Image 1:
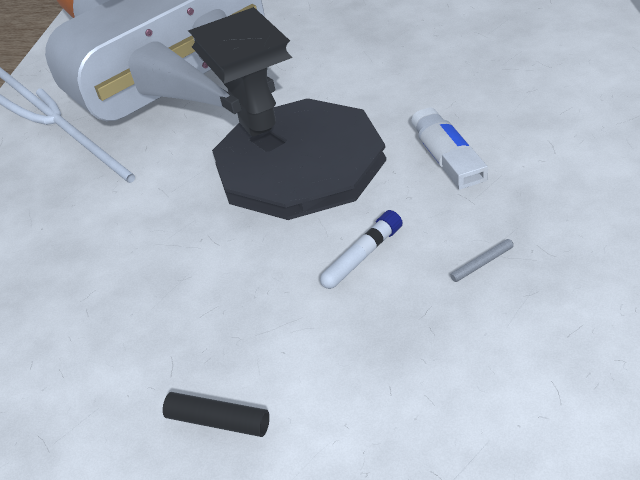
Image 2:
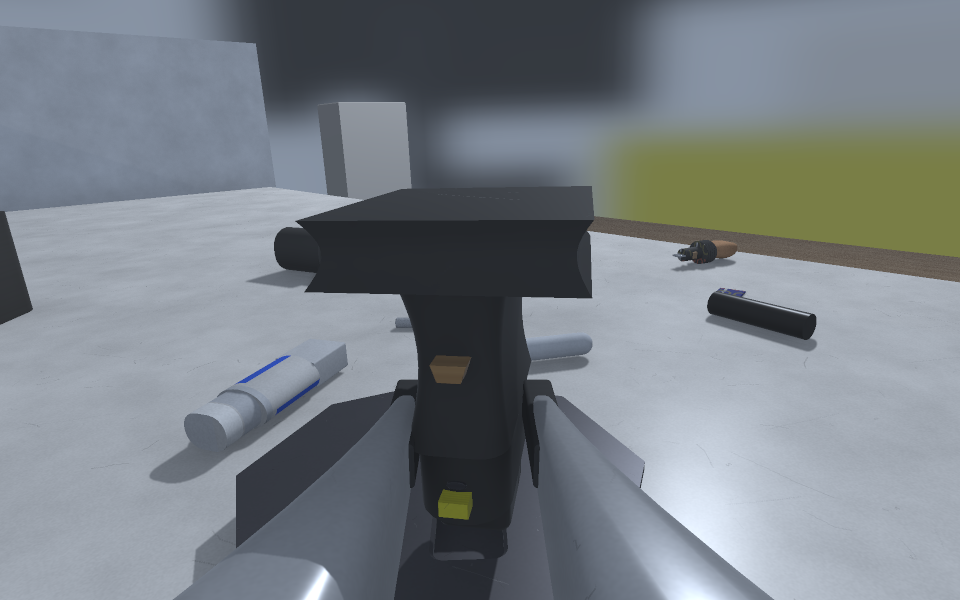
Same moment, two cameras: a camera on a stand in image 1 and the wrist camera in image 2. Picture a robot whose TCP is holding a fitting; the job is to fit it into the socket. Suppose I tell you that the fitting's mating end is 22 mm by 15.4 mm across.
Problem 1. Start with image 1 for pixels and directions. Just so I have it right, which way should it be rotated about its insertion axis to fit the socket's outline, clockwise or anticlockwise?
Anticlockwise

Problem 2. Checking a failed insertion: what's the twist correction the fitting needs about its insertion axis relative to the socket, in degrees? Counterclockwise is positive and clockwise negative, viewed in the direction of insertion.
11.1°

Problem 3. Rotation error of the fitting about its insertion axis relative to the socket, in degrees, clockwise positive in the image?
+11.1

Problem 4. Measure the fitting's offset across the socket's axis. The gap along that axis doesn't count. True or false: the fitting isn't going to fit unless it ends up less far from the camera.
True

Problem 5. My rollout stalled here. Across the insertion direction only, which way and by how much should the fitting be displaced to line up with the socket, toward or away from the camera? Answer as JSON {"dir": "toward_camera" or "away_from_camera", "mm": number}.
{"dir": "toward_camera", "mm": 2.6}

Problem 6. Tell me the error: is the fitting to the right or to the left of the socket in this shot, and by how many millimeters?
To the left, 5.5 millimeters

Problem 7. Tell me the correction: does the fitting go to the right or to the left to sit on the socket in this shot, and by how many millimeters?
To the right, 5.5 millimeters

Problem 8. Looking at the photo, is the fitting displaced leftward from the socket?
Yes

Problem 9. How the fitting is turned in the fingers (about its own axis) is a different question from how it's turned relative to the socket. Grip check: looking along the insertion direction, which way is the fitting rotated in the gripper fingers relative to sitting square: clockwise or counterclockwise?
Clockwise
